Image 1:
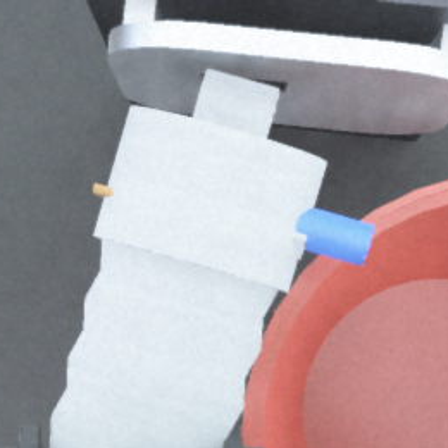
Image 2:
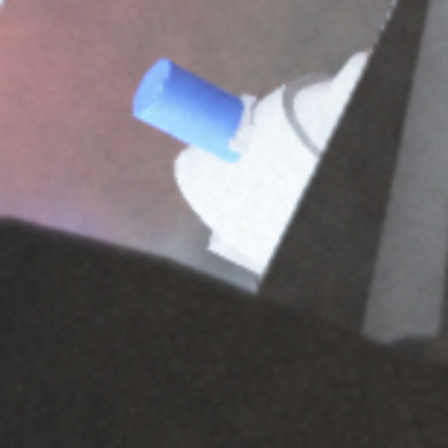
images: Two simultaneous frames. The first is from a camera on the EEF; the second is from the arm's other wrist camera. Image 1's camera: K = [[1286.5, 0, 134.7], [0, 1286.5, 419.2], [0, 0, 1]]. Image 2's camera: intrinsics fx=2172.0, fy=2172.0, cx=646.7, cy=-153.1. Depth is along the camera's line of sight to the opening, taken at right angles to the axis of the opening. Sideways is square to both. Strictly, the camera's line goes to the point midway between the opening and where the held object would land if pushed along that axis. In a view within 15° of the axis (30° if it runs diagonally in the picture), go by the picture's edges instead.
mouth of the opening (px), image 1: [243, 83]
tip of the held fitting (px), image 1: [243, 82]
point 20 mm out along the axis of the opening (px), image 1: [221, 267]
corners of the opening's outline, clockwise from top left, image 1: [202, 74], [285, 82], [283, 91], [203, 83]
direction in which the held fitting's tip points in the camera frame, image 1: [0.28, -0.96, -0.08]
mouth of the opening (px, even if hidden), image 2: [269, 174]
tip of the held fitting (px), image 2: [255, 245]
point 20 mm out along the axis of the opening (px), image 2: [381, 61]
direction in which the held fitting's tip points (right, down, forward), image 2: [-0.66, 0.43, 0.62]
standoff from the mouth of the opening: 0.001 m
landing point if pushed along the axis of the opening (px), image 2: [248, 251]
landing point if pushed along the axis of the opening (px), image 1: [245, 70]
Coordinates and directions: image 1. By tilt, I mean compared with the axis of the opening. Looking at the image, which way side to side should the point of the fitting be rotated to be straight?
Left
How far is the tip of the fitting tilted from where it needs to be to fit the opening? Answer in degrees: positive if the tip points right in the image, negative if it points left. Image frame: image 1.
+10°
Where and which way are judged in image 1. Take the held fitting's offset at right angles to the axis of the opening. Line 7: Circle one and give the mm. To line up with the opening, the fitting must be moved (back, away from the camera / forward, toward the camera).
Back, away from the camera, 7 mm
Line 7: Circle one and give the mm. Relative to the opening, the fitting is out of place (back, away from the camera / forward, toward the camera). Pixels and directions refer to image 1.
Forward, toward the camera, 7 mm
